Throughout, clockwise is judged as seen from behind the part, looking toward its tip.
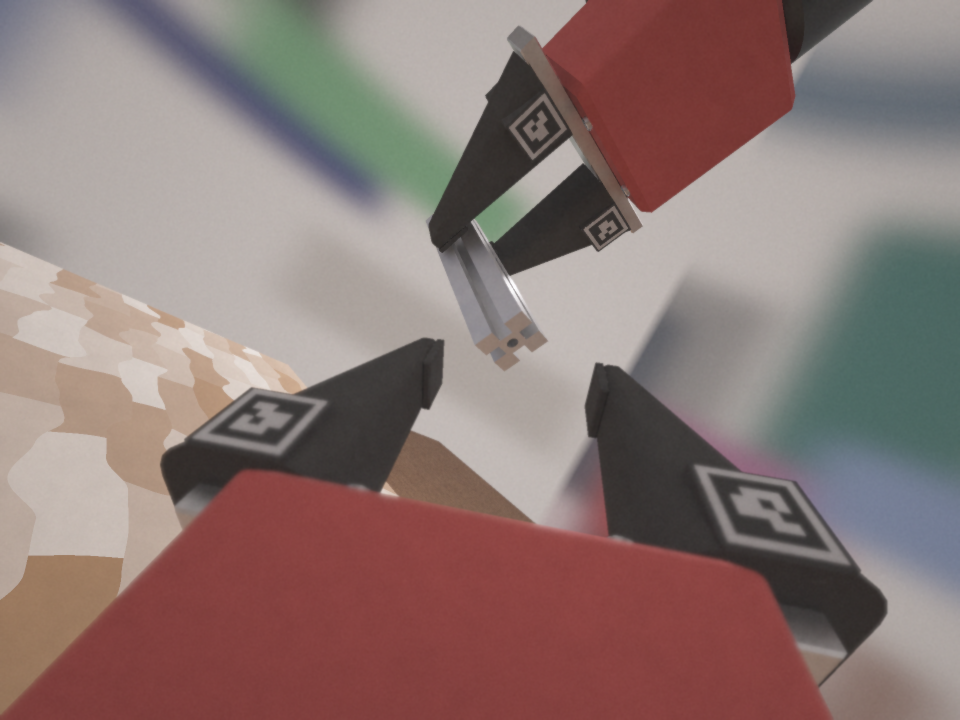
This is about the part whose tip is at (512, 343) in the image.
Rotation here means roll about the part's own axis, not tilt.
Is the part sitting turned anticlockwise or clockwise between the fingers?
Anticlockwise
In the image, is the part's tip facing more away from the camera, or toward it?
Toward
